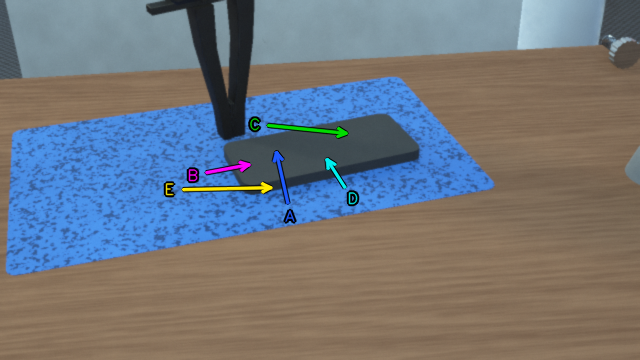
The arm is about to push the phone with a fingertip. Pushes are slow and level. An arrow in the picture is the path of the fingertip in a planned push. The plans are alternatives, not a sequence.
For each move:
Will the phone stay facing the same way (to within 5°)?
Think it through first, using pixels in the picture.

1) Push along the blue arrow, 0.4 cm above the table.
Center of mass: (321, 151)
Path: (287, 202) to (276, 152)
Looking along the push, its line passes 3.5 cm left of the center of mass.
Pushing on the left turns it clockwise.
Answer: No.

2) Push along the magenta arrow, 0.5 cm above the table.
Center of mass: (321, 151)
Path: (206, 172) to (248, 164)
The line of the push goes through the center of mass.
That leaves almost no lever to turn it.
Answer: Yes.
